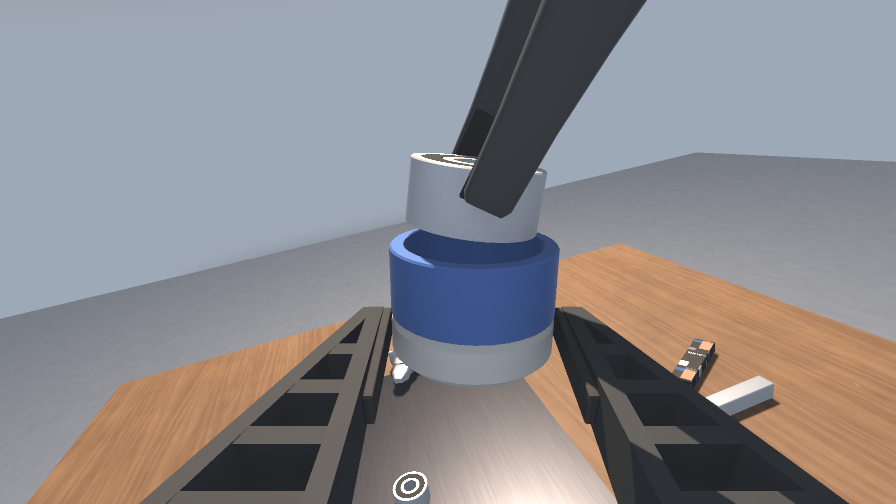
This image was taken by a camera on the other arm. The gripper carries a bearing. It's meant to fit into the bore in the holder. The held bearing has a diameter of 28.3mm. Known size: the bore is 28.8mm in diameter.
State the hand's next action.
Tilt the bearing's rear end 6° left, pivoting on its leading end. Shift the bearing 1 mm right and 6 mm closer to the camera. Then push it straight in.
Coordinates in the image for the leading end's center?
[470, 223]
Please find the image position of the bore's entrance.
[473, 242]
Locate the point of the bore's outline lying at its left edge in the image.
[404, 240]
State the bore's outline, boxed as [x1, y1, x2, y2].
[403, 225, 545, 264]
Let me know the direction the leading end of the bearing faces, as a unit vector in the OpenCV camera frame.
[-0.11, 0.95, 0.29]
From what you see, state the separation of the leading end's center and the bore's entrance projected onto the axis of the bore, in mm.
2
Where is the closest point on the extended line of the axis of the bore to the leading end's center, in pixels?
[473, 230]
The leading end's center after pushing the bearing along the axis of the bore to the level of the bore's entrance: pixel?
[470, 234]
